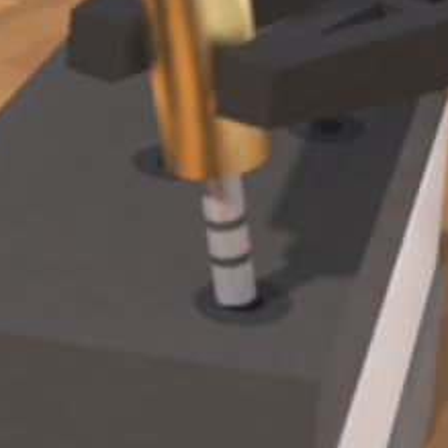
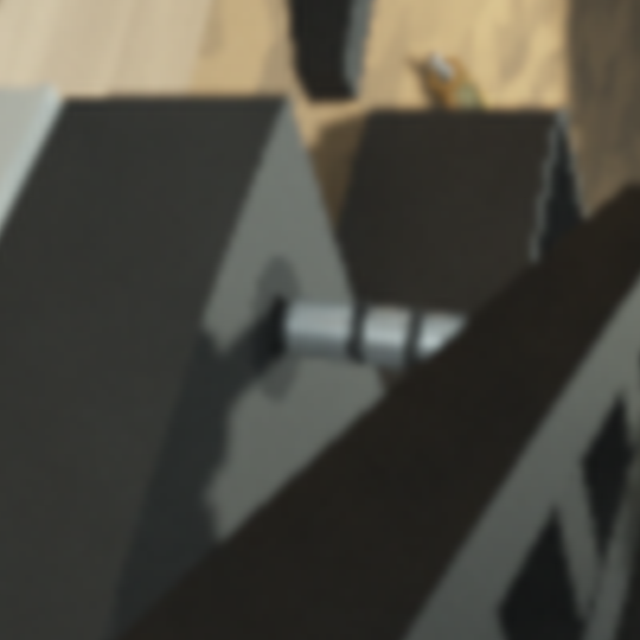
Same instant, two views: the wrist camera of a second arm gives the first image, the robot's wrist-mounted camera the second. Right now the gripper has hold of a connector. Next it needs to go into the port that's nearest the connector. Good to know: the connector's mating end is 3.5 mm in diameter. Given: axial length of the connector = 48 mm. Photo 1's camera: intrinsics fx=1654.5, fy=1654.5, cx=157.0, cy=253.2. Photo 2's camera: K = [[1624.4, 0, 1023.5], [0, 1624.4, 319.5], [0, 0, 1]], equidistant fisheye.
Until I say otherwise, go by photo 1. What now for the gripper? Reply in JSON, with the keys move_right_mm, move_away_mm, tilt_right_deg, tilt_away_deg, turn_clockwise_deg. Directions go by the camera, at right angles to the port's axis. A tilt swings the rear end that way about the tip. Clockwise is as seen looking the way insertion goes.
{"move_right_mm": 0.5, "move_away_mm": 0.5, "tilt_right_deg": 9, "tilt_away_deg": -1, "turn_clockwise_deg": 0}
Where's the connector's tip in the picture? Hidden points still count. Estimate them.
[237, 300]
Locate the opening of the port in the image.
[242, 301]
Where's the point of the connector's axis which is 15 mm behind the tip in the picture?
[215, 145]
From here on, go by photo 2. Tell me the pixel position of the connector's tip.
[287, 325]
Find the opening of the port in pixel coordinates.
[278, 328]
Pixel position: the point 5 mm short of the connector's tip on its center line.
[365, 334]
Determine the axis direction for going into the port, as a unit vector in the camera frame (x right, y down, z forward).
[-1.00, -0.02, -0.10]
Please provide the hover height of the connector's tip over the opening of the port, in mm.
0.3
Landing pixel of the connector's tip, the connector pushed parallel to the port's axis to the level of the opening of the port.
[282, 325]
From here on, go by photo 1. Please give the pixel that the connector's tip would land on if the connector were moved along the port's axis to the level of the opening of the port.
[236, 304]
